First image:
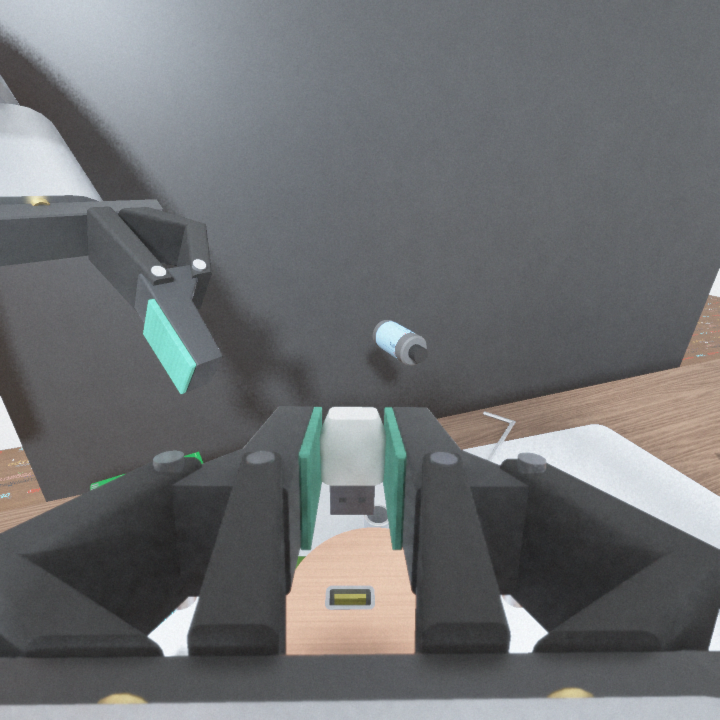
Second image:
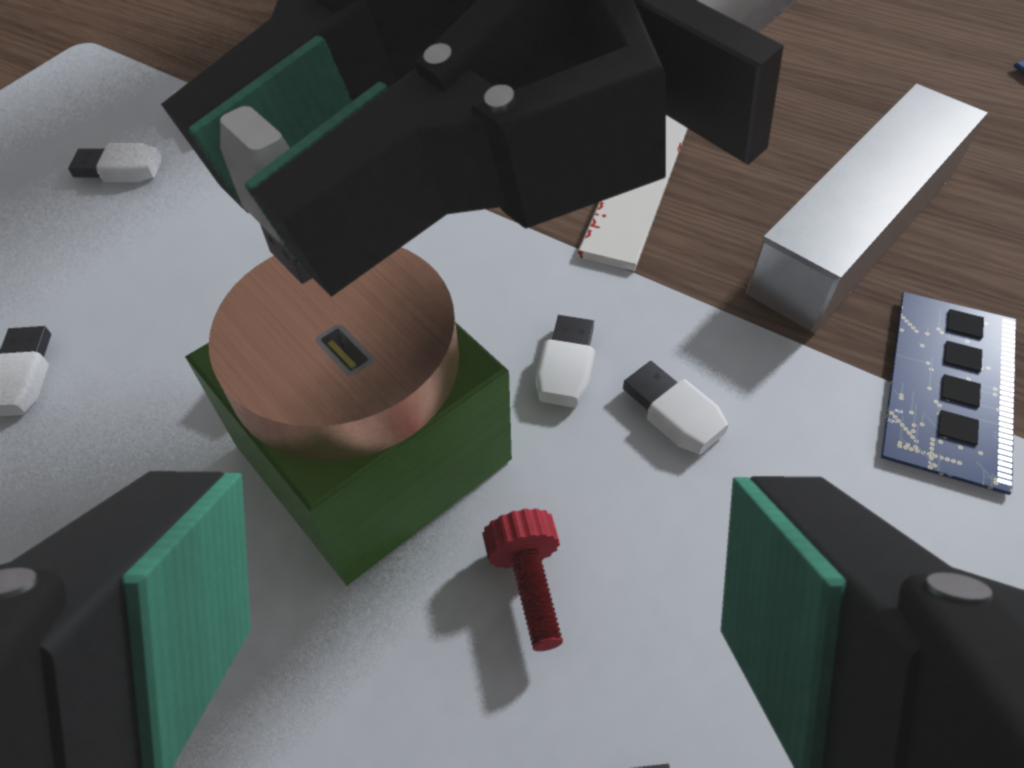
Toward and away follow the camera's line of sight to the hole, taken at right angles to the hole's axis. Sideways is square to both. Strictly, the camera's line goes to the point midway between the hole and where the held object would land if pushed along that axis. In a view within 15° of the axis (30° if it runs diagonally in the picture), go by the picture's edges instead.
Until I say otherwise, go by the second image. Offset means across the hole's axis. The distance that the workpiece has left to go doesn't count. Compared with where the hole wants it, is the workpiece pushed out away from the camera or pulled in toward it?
Pulled in

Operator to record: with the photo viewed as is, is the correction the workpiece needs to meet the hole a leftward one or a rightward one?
Rightward
